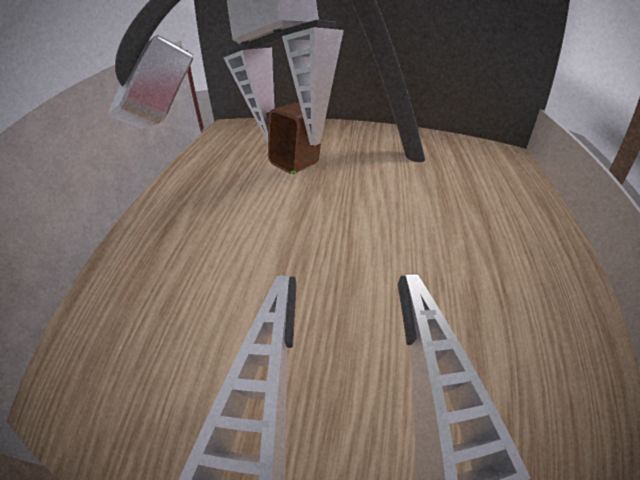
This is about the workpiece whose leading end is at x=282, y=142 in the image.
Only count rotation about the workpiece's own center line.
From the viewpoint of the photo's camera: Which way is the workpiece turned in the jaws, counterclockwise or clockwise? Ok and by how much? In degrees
Clockwise, 17 degrees
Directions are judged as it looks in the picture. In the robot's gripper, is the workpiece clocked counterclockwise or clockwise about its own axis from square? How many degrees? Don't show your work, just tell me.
Clockwise, 17 degrees
